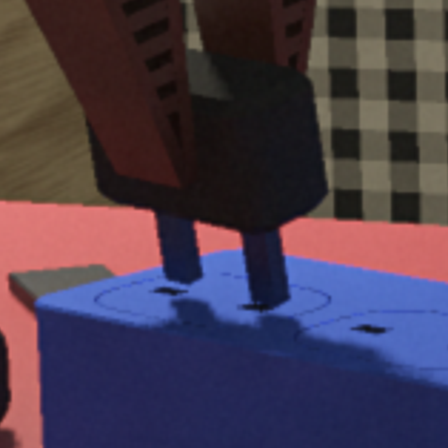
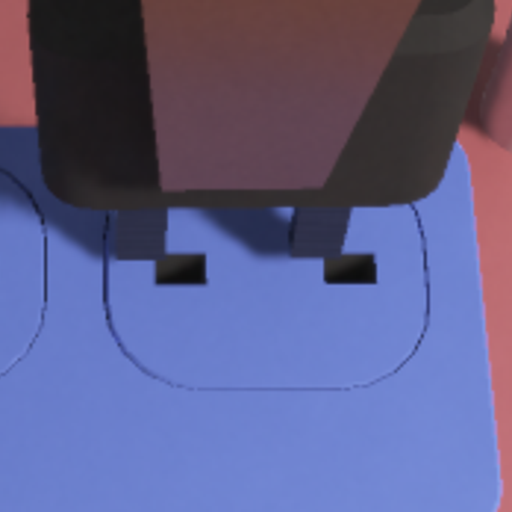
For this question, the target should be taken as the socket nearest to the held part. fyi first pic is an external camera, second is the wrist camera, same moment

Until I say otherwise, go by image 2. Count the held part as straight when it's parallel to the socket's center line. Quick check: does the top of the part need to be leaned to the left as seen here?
No.

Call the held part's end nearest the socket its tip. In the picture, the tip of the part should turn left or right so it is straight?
left

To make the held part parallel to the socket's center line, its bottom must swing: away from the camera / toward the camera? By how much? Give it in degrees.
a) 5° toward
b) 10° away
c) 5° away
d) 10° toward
b

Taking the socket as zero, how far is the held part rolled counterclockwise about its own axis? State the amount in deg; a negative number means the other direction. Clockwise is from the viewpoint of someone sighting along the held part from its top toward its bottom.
-1

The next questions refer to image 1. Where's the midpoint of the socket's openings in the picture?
(212, 299)

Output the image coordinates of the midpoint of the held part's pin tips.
(227, 291)

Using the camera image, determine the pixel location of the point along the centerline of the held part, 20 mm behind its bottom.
(210, 188)

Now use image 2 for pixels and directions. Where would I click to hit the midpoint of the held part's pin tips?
(226, 250)

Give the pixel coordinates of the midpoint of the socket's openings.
(264, 268)

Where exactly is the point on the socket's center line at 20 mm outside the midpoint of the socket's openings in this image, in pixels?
(291, 183)

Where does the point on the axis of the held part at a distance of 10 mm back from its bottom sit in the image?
(232, 194)

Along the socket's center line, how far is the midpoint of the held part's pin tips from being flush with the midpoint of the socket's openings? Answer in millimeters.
2.5 mm

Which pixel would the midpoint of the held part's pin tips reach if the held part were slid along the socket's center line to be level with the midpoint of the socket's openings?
(224, 259)

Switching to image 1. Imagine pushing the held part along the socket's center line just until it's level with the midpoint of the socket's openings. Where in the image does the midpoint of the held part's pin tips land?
(227, 304)
